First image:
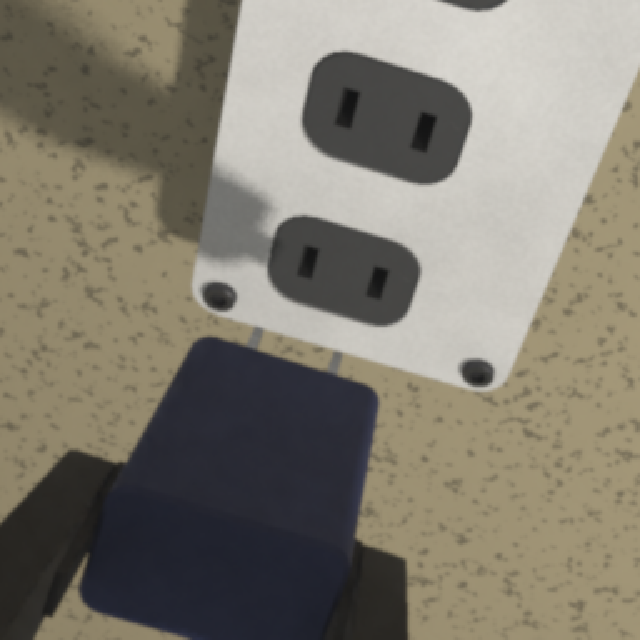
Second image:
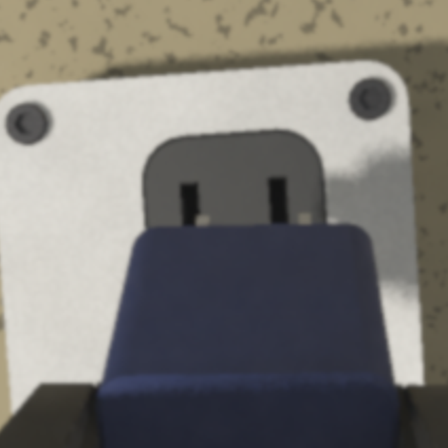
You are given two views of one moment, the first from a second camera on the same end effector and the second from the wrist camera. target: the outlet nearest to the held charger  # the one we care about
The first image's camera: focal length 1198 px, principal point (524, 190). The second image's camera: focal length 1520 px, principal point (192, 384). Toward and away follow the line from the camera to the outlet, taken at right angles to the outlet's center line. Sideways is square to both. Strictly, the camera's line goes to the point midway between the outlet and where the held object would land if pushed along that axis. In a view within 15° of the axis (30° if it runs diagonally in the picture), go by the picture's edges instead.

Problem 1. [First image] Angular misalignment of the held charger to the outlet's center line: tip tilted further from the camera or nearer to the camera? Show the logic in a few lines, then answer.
If it were straight, the held charger would be seen about 47° from end-on
It's seen about 26° from end-on
Its tail end leans 47 - 26 = 21° nearer to the camera, so its tip points further from the camera
=> further

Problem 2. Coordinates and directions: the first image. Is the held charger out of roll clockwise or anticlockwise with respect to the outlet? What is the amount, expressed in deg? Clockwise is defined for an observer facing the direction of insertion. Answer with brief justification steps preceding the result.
Across its tip, its midline runs from (249, 342) to (337, 369)
Matched to the outlet, that would run from (249, 343) to (337, 367)
So it's rolled about 3° clockwise
=> clockwise, 3°

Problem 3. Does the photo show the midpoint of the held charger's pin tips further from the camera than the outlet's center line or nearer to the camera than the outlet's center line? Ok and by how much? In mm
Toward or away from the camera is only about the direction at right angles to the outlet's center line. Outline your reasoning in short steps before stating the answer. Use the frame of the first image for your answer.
Tip at (293, 356), outlet at (342, 272)
Gap along the axis ≈ 26.5 mm
Pushed straight in, it lands at (333, 249)
Its miss has a component of 18.7 px nearer to the camera
Scale that way ≈ 4.24 px/mm
Offset = 18.7 / 4.24 = 4.4 mm
=> nearer, 4.4 mm

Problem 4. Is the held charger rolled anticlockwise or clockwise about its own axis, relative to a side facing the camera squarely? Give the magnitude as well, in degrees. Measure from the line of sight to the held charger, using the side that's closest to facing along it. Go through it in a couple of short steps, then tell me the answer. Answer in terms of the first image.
Across its tip, its midline runs from (249, 342) to (337, 369)
Square to the camera, that would run from (250, 341) to (337, 370)
So it's rolled about 1° anticlockwise
=> anticlockwise, 1°

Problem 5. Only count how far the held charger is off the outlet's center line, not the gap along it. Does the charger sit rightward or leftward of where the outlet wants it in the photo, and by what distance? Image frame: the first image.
Leftward, 2.8 mm

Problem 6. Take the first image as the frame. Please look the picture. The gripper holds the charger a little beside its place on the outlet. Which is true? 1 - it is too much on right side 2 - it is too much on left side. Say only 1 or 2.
2
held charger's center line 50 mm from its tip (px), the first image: (228, 539)
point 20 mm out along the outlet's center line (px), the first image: (314, 351)
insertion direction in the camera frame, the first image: [0.11, -0.59, 0.80]
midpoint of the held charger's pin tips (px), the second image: (254, 236)
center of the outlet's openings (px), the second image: (234, 206)
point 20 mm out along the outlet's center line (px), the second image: (232, 203)
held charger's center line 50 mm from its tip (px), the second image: (249, 419)
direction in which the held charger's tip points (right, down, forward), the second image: [0.05, -0.44, 0.90]
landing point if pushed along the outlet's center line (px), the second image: (254, 236)

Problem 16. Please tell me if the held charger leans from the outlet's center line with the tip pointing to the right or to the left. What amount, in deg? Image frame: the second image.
right, 1°
